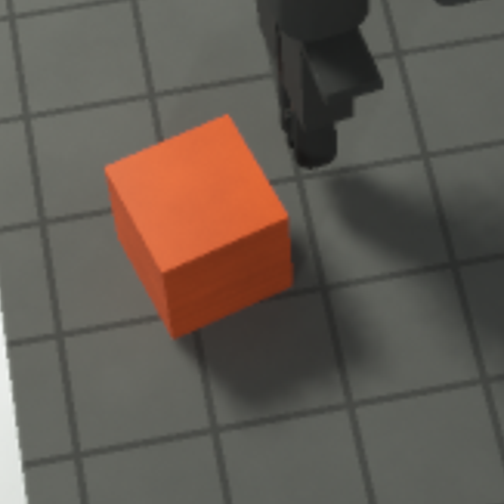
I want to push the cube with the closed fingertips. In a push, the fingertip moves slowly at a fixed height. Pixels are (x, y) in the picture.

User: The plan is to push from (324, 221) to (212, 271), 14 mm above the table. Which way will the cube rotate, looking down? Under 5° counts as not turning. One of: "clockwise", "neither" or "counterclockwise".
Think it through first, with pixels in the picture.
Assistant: In the picture, it goes mostly left.
The center of mass is at (200, 227). Projected to the push's height, it's at (202, 242).
The push's line passes below the center of mass.
Pushing left, below the center of mass, turns it clockwise.
Answer: clockwise
